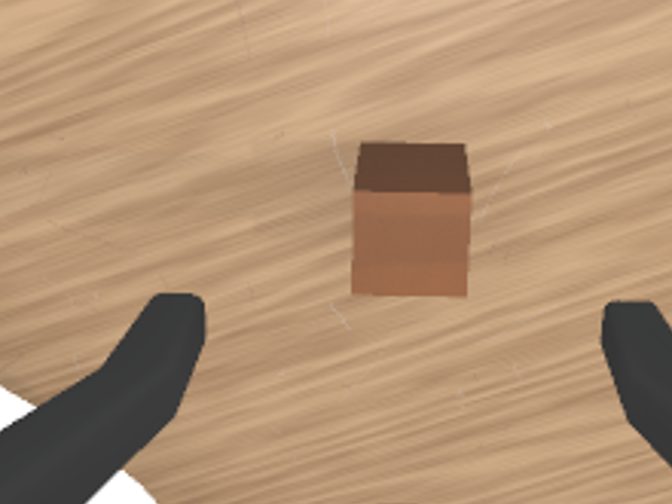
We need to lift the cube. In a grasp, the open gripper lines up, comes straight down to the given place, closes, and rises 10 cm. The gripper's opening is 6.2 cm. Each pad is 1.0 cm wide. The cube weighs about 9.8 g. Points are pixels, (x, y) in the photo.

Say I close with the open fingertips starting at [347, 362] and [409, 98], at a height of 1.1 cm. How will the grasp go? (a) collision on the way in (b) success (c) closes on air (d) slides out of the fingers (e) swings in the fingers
b
